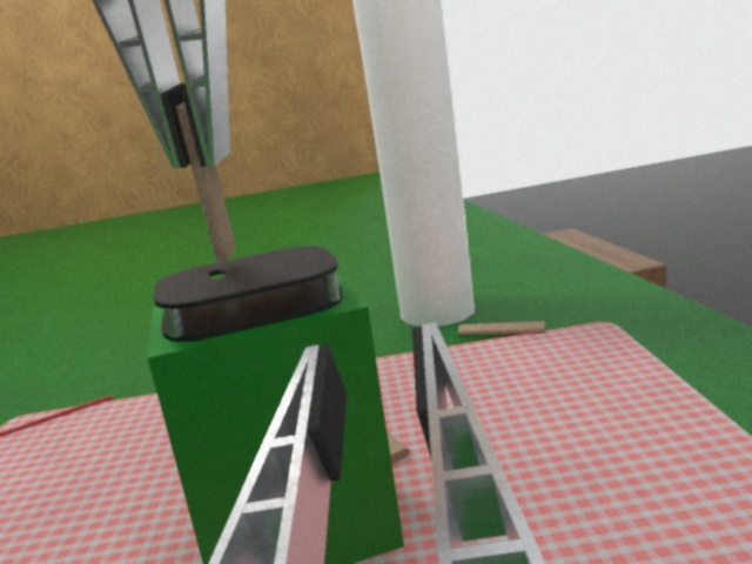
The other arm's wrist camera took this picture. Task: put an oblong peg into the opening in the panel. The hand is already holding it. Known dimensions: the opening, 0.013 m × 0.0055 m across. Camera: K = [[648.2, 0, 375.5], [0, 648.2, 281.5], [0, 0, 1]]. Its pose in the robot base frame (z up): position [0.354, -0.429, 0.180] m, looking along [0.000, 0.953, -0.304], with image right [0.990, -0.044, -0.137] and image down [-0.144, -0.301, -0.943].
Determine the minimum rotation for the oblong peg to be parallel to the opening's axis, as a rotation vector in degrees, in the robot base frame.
[-11, -1, 0]
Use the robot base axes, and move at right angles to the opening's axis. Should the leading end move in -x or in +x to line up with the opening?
-x
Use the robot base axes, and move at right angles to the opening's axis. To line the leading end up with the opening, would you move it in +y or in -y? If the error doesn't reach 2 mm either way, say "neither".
-y
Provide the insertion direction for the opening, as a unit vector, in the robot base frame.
[0.00, 0.00, -1.00]
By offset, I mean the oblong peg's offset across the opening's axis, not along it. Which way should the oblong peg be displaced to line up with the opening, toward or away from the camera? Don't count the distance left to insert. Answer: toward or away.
toward
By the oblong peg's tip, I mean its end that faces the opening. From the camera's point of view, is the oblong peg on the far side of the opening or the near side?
The far side
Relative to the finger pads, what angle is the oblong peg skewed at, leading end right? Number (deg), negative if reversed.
0
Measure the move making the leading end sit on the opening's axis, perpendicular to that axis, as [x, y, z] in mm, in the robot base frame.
[-3.1, -7.9, 0.0]
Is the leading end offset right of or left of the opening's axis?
right
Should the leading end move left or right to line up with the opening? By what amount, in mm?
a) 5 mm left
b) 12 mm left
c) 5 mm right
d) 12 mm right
a
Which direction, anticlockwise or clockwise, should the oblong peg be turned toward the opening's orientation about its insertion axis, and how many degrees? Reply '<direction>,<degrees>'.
anticlockwise,27
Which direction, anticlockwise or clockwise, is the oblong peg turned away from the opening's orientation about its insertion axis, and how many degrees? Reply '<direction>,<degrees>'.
clockwise,27
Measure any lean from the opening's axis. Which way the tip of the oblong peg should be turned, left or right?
It should be turned to the left.
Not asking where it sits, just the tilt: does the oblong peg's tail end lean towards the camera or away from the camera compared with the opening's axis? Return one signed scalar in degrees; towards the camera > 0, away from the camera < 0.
11
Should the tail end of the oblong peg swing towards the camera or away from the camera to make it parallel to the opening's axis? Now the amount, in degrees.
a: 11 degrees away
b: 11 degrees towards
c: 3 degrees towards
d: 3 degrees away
a
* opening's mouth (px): (216, 273)
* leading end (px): (226, 253)
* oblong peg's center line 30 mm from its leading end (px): (207, 179)
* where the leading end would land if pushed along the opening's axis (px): (228, 266)
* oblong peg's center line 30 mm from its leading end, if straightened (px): (209, 176)
